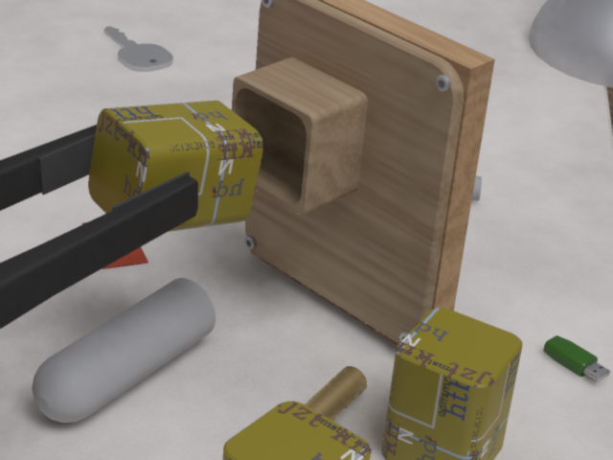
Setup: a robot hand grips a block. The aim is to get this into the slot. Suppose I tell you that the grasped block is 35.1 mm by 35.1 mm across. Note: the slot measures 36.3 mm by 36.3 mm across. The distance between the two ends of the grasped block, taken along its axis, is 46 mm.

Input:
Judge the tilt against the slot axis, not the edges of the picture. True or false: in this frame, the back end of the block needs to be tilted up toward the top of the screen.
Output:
False

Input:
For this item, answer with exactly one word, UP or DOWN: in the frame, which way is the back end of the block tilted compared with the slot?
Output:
UP

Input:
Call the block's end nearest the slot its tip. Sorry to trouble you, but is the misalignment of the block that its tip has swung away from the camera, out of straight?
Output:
No

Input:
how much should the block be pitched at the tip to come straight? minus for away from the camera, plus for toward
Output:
-3°

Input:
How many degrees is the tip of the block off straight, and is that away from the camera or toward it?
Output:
3°, toward the camera
